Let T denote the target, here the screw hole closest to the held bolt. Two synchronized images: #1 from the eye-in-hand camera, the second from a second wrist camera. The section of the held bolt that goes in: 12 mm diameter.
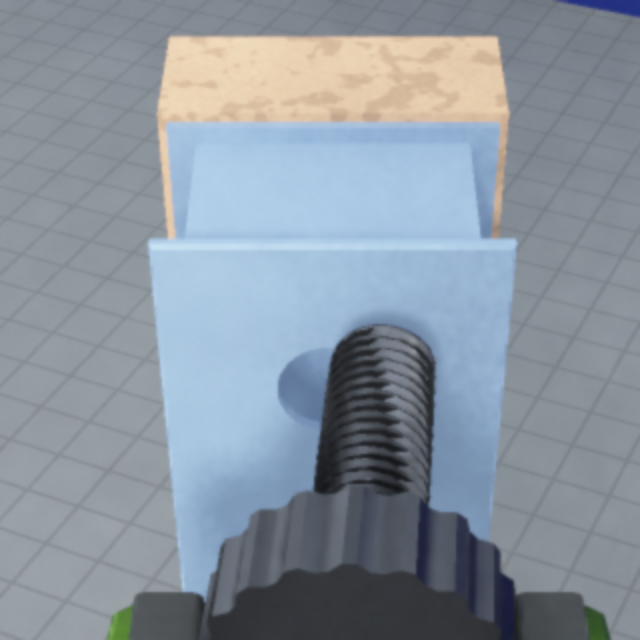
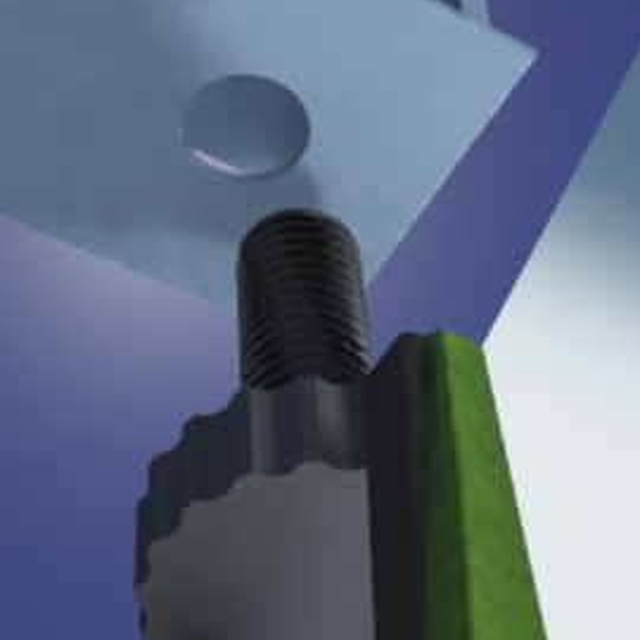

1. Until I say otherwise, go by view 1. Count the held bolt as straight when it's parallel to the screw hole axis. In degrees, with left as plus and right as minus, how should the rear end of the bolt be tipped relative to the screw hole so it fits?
-4°

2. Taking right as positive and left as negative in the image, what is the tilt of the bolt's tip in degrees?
4°

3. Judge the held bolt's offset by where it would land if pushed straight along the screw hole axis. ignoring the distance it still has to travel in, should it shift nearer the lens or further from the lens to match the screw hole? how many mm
further from the lens, 9 mm

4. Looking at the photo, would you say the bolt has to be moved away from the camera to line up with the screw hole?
Yes

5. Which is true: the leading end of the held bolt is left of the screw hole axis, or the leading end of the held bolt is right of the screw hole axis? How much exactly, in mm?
6 mm right

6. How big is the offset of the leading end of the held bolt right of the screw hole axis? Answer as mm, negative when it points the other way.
6

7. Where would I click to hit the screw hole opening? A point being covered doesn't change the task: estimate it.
x=329, y=390

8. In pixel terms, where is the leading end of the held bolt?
x=382, y=365

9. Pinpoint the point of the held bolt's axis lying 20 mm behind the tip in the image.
x=372, y=485

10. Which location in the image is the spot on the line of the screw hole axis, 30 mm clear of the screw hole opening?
x=328, y=569

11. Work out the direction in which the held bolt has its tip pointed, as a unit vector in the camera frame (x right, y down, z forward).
[0.07, -0.71, 0.70]

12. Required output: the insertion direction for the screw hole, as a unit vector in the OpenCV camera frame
[0.00, -0.71, 0.70]

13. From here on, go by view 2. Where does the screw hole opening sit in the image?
x=245, y=130

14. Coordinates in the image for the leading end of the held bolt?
x=298, y=257

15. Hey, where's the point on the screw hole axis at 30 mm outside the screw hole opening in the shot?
x=240, y=340

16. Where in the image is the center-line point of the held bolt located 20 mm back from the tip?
x=307, y=389

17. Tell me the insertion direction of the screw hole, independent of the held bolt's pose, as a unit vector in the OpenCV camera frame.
[0.00, -0.71, 0.70]

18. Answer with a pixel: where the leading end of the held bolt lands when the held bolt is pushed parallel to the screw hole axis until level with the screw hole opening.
x=297, y=212

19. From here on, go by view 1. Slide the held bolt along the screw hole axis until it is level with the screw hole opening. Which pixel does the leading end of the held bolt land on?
x=381, y=327

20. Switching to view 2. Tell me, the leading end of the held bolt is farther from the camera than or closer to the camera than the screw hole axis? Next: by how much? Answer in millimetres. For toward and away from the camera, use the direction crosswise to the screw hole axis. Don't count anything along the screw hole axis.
9 mm farther
